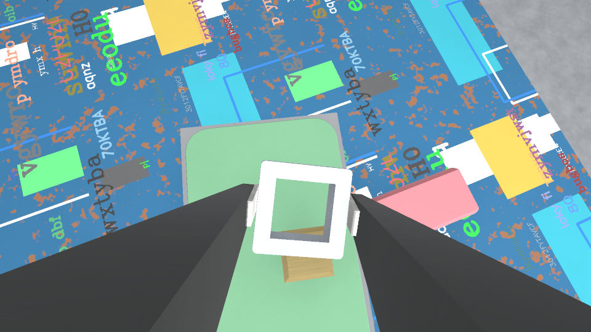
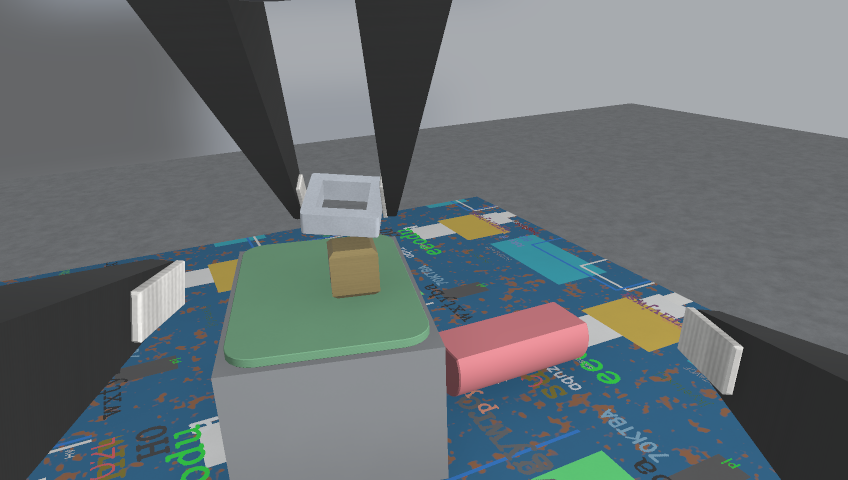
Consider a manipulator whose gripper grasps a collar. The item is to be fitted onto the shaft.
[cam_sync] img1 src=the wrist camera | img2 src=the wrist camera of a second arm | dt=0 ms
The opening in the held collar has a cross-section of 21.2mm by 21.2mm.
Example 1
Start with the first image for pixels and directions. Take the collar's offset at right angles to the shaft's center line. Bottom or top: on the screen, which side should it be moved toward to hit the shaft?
bottom
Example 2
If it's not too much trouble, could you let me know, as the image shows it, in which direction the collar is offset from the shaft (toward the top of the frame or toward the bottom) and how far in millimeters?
Toward the top of the frame, 18 mm
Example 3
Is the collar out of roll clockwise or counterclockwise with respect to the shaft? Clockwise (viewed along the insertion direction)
clockwise
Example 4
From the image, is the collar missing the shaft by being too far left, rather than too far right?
Yes
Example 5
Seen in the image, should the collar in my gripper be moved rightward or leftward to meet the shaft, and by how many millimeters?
Rightward, 3 mm
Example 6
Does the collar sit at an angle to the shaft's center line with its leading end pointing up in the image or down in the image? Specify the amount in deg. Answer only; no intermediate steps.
up, 17°
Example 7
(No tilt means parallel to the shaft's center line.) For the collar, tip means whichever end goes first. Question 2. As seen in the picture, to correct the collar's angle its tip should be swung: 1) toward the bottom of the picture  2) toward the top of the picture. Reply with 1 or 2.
1
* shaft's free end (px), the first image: (306, 253)
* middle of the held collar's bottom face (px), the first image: (299, 206)
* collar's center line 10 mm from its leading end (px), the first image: (303, 210)
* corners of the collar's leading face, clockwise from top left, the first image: (261, 159), (345, 168), (335, 250), (252, 244)
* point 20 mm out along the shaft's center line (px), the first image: (311, 255)
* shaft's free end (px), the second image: (351, 243)
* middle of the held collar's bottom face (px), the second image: (344, 214)
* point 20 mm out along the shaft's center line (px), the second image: (347, 197)
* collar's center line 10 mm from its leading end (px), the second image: (344, 194)
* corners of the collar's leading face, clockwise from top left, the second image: (313, 191), (384, 195), (378, 238), (300, 234)
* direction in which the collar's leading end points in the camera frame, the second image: [-0.06, 0.80, 0.60]
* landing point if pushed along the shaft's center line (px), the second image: (345, 229)
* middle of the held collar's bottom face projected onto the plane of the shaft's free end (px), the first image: (298, 208)
